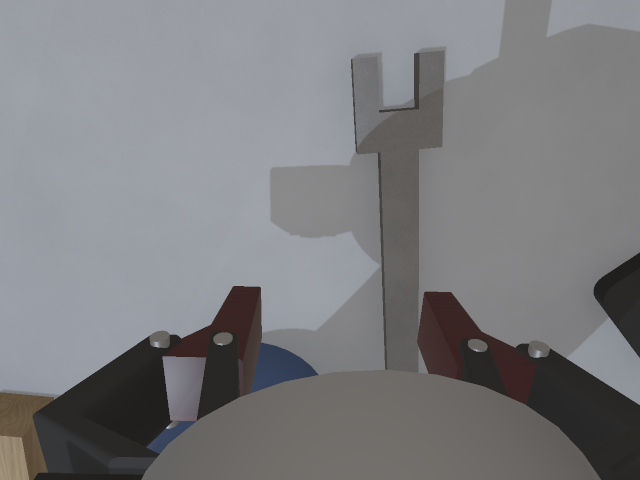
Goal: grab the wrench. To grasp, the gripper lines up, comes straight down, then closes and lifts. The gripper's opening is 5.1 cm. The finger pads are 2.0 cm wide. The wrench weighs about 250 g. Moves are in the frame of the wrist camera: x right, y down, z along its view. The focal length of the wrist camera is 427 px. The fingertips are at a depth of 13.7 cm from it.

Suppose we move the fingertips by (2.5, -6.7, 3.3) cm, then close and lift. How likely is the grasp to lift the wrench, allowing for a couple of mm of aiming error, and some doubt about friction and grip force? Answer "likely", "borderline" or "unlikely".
unlikely
